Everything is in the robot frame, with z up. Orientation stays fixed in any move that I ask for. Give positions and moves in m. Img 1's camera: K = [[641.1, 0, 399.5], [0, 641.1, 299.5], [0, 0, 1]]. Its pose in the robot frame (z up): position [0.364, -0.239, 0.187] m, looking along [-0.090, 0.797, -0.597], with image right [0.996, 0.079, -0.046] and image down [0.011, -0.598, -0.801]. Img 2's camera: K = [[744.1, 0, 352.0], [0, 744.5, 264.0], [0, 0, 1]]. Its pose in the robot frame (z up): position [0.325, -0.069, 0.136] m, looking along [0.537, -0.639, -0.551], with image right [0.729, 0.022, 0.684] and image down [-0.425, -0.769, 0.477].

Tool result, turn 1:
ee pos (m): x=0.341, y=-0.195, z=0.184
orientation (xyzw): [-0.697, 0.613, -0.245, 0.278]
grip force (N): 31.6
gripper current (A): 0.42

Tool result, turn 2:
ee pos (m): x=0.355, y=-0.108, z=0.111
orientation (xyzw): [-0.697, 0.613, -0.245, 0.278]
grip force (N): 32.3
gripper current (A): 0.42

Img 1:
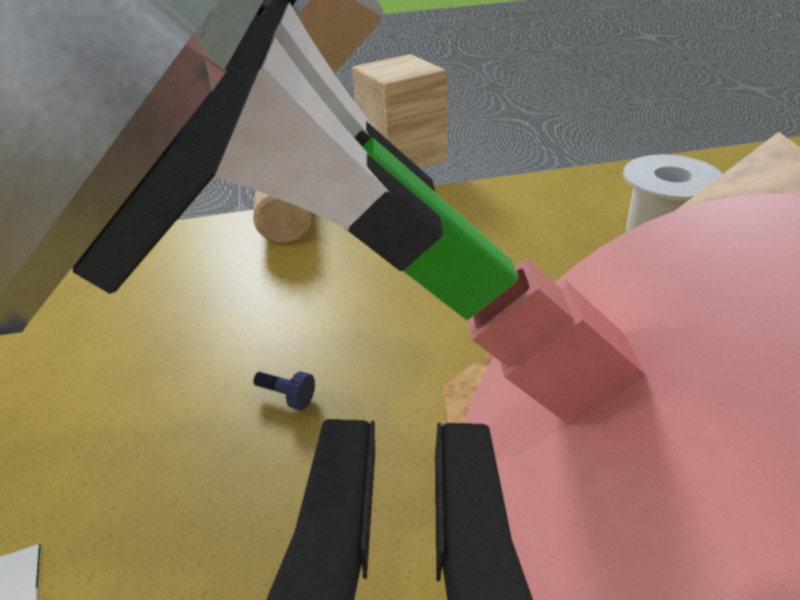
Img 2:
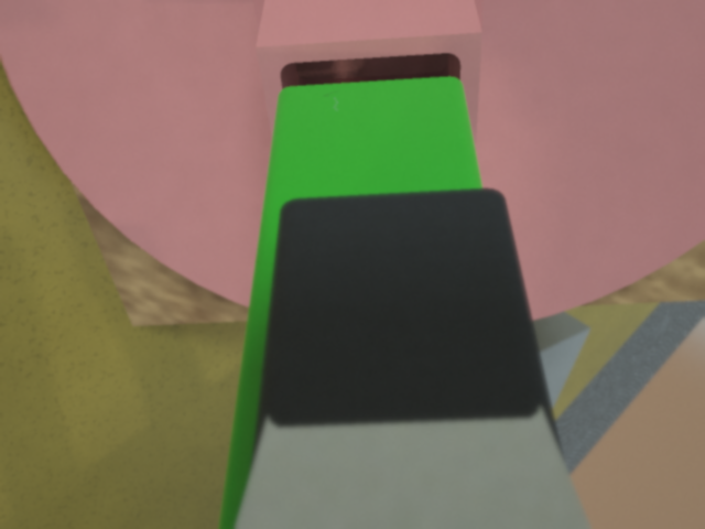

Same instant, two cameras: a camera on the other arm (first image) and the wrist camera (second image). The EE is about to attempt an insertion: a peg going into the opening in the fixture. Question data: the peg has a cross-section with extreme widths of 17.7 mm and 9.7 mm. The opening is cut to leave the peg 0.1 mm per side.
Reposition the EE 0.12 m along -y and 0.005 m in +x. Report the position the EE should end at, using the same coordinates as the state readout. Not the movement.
x=0.360, y=-0.228, z=0.111

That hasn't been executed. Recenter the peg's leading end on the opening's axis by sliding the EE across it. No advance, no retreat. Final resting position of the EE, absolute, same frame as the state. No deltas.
x=0.355, y=-0.108, z=0.111
